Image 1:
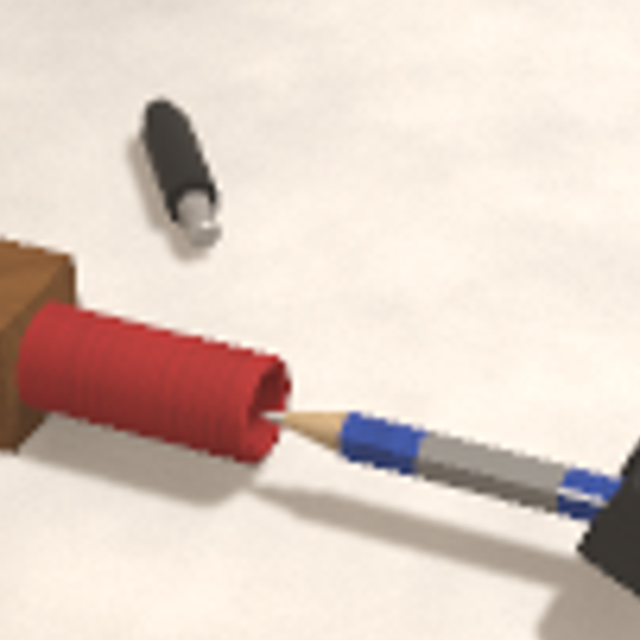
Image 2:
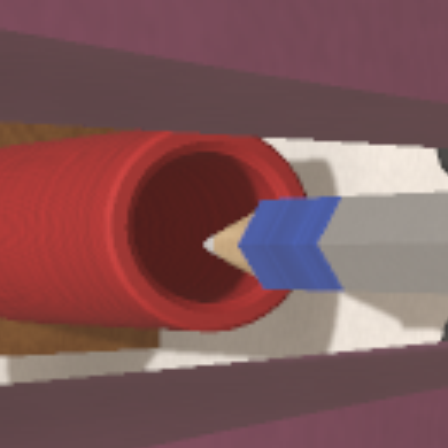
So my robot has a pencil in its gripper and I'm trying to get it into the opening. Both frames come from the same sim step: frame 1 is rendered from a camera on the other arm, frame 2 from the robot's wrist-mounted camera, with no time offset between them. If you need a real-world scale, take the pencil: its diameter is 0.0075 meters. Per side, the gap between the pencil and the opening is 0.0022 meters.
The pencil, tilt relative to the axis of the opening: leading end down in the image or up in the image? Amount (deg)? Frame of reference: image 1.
0 degrees
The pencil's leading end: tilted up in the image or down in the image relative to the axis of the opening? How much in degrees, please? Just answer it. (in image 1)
0 degrees
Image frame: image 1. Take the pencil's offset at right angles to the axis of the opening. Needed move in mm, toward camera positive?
-1.4 mm
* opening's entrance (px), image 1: [267, 411]
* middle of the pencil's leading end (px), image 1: [264, 413]
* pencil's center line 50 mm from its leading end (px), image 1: [590, 497]
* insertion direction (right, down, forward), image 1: [-0.91, -0.24, 0.34]
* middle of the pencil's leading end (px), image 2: [208, 244]
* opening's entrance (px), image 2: [214, 227]
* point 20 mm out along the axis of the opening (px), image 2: [339, 223]
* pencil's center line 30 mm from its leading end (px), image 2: [405, 243]
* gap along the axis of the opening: 0.0002 m
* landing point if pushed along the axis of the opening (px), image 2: [207, 244]
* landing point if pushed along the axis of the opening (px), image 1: [263, 413]
